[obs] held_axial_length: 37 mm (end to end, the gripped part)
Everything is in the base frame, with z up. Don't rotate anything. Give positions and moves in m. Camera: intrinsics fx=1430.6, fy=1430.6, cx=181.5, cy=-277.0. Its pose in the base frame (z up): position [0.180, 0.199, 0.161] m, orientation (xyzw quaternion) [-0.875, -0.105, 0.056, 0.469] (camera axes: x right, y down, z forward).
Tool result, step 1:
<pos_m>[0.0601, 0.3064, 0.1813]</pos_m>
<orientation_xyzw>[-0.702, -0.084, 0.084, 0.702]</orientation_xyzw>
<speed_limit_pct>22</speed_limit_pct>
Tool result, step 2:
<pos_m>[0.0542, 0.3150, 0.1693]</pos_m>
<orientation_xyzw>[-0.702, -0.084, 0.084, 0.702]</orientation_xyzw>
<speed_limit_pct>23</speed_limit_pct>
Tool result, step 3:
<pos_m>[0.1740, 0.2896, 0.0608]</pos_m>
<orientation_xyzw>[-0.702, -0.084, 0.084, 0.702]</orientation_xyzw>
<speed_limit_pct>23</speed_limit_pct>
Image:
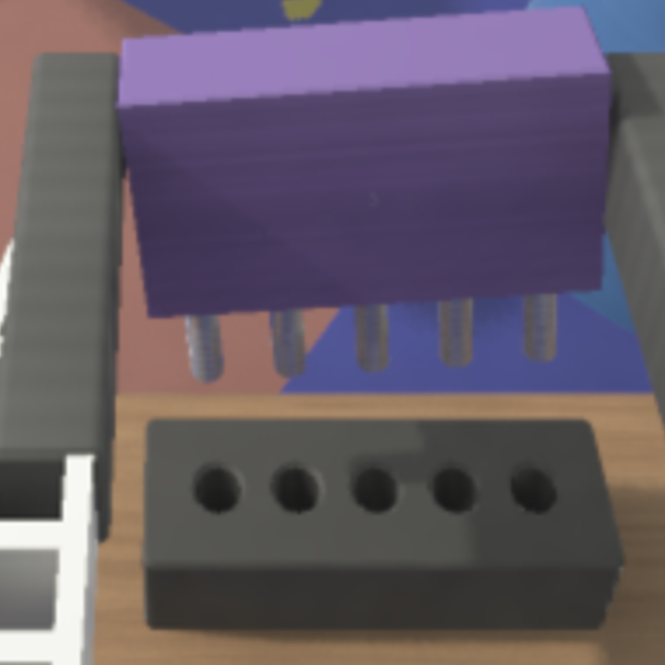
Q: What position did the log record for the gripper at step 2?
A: [0.0542, 0.3150, 0.1693]
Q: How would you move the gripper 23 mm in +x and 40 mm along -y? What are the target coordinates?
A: [0.1970, 0.2496, 0.0608]
